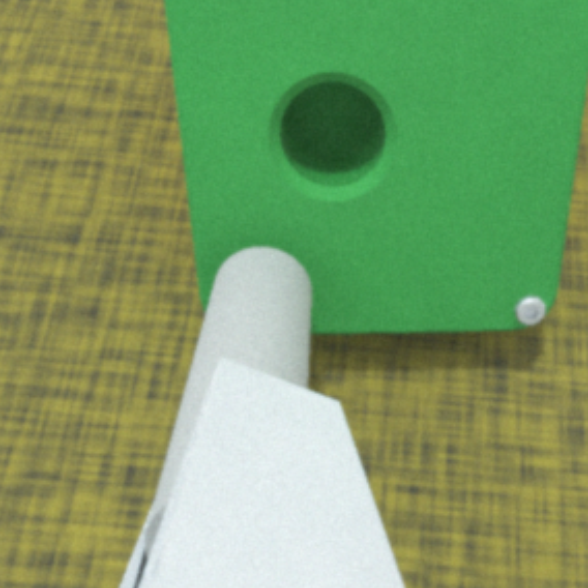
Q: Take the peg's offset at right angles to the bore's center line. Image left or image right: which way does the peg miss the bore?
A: Image left
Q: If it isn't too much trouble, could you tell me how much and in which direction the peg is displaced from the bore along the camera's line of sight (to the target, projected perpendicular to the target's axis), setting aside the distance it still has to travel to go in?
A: 27.6 mm away from the camera
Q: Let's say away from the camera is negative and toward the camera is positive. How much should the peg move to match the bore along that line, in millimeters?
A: +27.6 mm
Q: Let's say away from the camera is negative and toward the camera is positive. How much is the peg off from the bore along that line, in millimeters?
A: -27.6 mm
